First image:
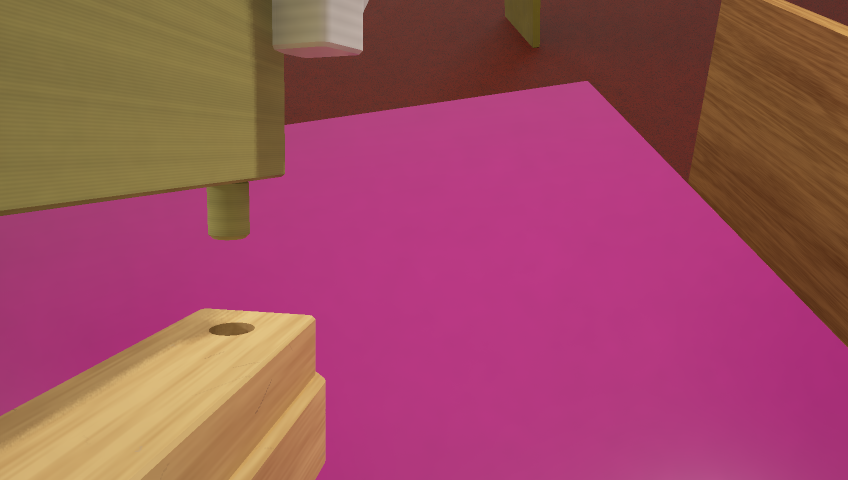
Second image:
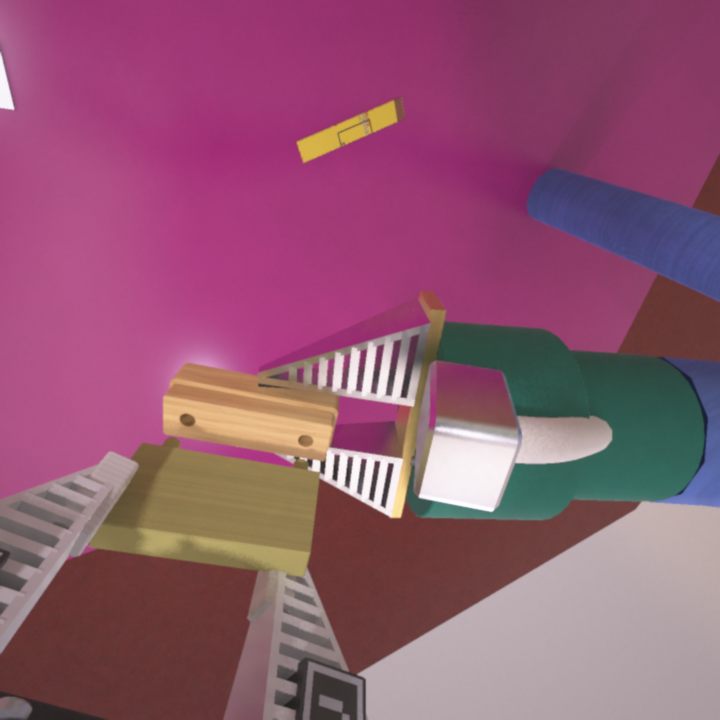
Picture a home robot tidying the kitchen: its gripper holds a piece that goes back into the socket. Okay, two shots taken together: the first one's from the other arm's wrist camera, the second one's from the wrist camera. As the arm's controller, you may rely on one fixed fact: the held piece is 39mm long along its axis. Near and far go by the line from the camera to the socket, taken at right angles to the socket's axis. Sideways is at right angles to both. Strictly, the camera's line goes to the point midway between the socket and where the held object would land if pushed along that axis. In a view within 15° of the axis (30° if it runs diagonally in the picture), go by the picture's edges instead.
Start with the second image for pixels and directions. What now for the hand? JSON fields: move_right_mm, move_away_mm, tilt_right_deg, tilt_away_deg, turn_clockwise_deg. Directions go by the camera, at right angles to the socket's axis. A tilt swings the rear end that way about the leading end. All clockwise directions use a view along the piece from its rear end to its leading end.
{"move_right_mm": 0.0, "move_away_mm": -0.1, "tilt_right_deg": 0, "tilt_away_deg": 0, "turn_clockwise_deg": 0}

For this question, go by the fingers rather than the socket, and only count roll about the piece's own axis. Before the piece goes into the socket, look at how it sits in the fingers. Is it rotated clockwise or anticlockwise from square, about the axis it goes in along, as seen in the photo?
It's rotated anticlockwise from square.
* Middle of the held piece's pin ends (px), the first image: [124, 272]
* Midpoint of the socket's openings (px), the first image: [131, 395]
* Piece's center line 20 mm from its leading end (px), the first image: [113, 57]
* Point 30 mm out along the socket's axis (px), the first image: [116, 85]
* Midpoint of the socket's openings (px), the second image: [247, 430]
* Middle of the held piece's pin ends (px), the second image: [238, 452]
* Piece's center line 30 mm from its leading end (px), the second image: [211, 522]
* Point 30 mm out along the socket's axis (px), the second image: [223, 489]
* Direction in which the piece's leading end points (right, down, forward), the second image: [0.00, -0.47, 0.88]
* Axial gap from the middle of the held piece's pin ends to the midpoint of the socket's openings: 12 mm
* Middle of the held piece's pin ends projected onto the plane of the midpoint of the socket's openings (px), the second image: [247, 430]
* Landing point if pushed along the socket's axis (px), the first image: [130, 395]
